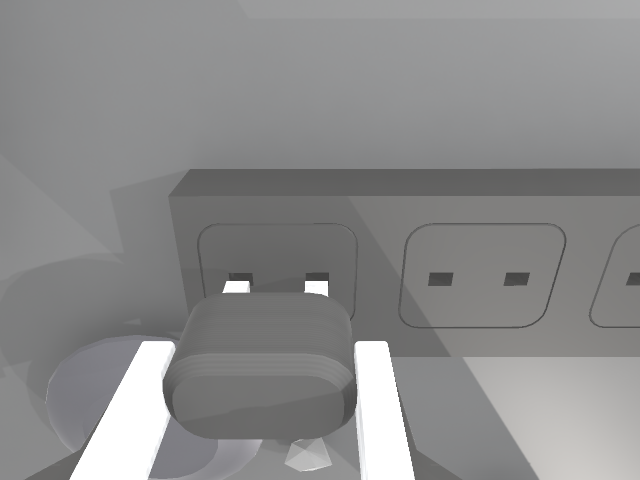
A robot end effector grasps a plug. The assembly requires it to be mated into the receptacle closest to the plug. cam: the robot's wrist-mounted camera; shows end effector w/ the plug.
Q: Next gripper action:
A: It's lined up and straight, so push it straight in.
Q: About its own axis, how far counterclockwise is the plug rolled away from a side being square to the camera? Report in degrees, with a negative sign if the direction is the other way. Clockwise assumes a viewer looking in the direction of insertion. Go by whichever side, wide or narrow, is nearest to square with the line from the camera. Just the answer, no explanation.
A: 10
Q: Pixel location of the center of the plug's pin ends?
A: (277, 286)
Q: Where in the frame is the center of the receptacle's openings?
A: (279, 279)
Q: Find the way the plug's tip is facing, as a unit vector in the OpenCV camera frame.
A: [0.00, -0.47, 0.88]
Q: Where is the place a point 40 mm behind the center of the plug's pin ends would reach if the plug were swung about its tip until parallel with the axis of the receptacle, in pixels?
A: (261, 396)
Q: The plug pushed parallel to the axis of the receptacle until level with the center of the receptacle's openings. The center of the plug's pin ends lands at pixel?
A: (278, 279)
